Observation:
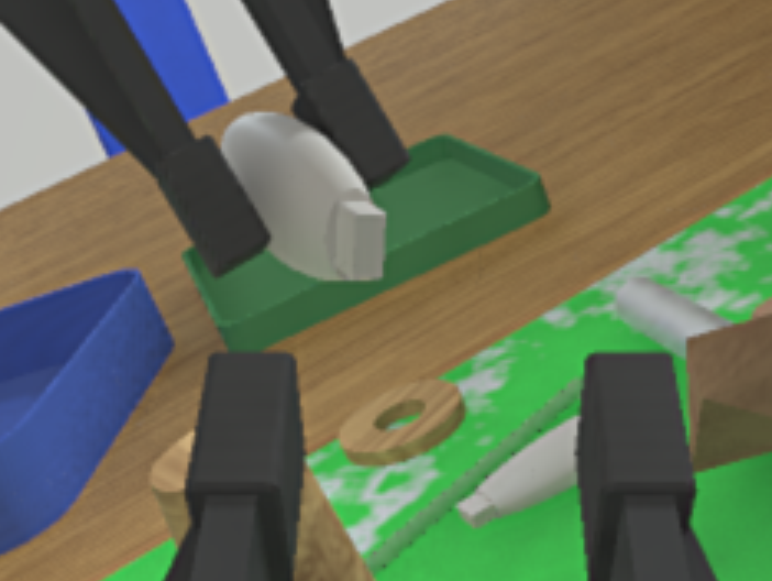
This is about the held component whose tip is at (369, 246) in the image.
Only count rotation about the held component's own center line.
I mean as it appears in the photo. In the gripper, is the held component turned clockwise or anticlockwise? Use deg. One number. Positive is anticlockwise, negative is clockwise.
-28
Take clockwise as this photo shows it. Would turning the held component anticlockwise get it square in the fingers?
yes
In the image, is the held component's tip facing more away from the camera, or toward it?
toward
